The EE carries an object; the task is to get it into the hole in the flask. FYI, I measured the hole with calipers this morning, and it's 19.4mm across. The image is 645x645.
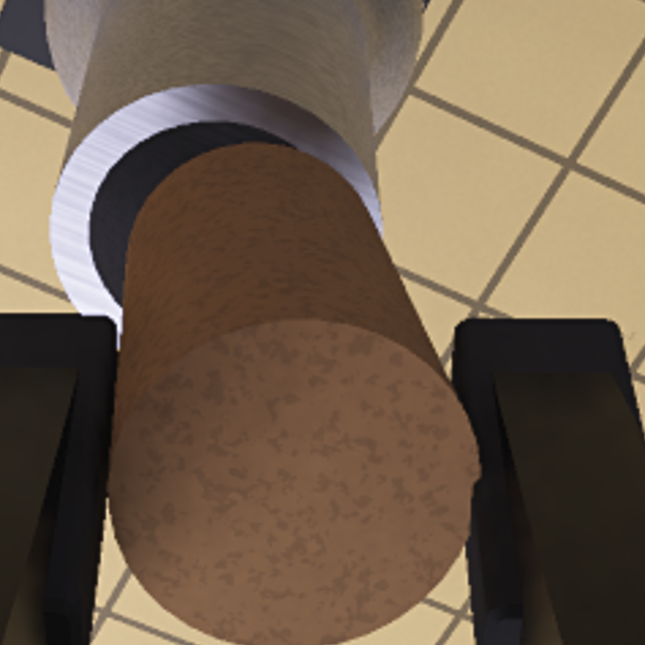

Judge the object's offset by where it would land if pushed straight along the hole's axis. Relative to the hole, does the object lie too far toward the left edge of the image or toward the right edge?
It lies too far toward the right edge.

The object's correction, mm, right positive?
-3 mm

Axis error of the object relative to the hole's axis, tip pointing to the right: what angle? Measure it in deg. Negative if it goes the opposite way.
-5

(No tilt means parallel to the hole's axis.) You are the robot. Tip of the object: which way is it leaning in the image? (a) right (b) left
b

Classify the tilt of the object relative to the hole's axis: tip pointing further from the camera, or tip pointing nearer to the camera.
further

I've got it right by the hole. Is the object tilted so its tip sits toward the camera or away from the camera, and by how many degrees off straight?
Tip away from the camera, 8°

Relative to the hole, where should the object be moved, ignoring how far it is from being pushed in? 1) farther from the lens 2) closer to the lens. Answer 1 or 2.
1

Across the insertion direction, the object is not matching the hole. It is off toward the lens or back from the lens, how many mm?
Toward the lens, 3 mm.
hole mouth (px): (216,237)
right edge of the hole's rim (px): (343,245)
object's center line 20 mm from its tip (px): (275,383)
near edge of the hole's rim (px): (222,121)
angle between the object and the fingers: 15 deg
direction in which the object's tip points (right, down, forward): [-0.07, -0.37, 0.93]
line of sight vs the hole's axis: 28 deg
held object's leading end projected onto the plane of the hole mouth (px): (255,210)
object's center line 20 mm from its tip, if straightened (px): (246,420)
